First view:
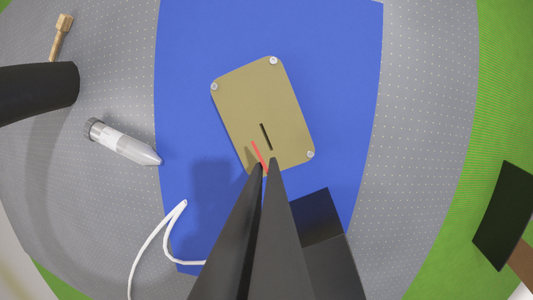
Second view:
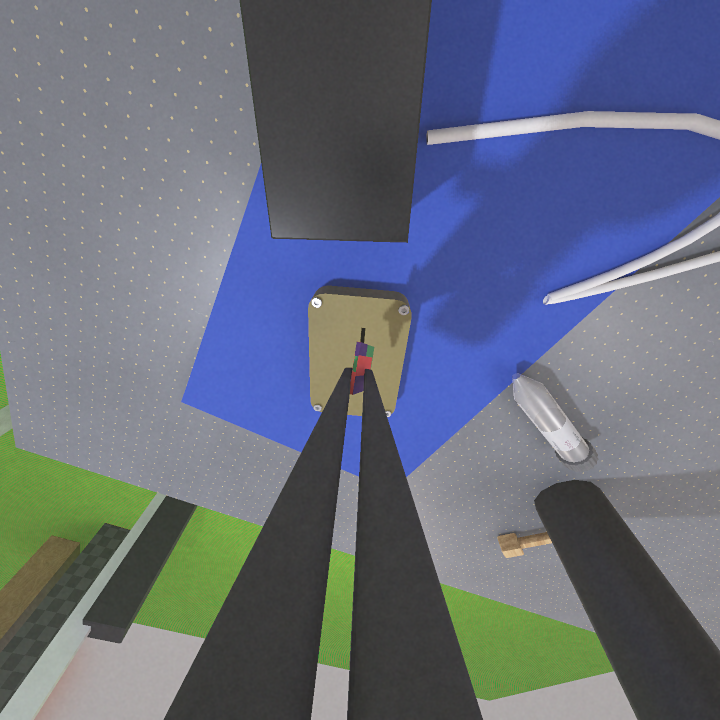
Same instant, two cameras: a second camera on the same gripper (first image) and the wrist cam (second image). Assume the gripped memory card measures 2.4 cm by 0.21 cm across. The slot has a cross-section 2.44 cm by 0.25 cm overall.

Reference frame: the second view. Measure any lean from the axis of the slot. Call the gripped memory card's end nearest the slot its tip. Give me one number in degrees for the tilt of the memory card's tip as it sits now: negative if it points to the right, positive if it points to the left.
-13°
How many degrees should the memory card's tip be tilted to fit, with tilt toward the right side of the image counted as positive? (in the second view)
-13°
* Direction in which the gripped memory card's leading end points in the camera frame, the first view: [-0.36, -0.63, 0.69]
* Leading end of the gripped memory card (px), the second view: (369, 367)
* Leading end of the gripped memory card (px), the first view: (257, 150)
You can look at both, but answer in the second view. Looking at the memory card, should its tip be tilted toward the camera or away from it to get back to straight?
toward
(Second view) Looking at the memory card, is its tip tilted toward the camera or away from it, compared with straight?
away
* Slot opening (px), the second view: (362, 345)
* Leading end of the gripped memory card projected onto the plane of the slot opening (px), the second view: (370, 344)
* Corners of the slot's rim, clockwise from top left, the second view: (361, 327), (365, 328), (362, 361), (358, 361)
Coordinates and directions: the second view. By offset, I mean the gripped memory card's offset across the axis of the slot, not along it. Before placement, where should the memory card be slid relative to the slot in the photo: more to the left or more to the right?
It should be slid more to the left.
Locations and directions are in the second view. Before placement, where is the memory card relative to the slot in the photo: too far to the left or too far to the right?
It's too far to the right.
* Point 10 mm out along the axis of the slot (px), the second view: (361, 353)
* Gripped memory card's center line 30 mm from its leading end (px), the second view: (355, 368)
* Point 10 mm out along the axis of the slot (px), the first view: (265, 140)
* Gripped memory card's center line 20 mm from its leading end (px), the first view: (266, 169)
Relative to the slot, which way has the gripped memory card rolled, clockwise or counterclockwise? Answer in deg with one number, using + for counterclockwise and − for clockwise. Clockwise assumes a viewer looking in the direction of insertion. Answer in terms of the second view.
0
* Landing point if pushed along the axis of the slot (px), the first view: (260, 140)
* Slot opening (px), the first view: (266, 137)
